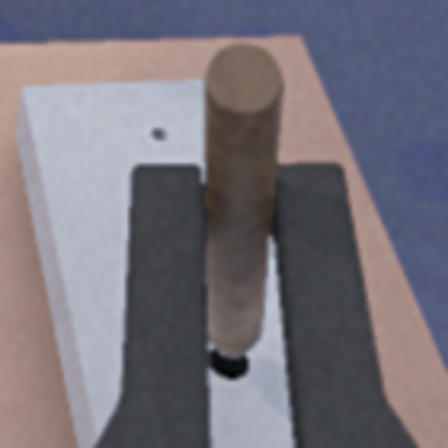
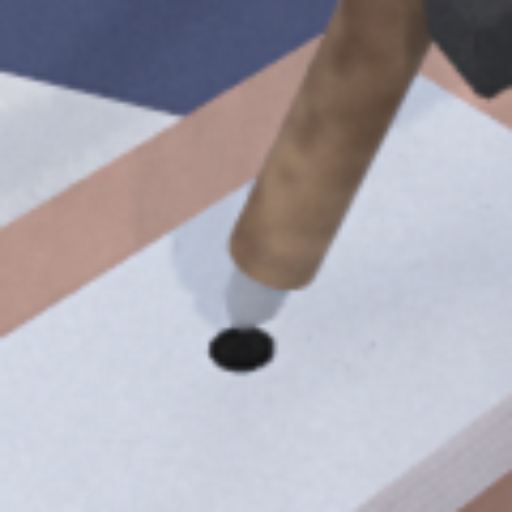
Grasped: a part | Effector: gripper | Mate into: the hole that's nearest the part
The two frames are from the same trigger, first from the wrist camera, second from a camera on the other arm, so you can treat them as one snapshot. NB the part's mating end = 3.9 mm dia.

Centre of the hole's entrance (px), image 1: (228, 361)
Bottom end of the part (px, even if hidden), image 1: (232, 345)
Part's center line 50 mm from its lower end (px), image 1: (242, 109)
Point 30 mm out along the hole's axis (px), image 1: (287, 146)
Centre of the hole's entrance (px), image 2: (242, 349)
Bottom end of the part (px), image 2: (241, 320)
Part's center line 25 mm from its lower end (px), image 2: (384, 25)
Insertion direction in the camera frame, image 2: [-0.03, 0.70, 0.71]
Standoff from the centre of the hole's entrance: 3 mm
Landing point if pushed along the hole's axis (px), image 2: (243, 349)
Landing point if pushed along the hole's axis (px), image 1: (228, 362)
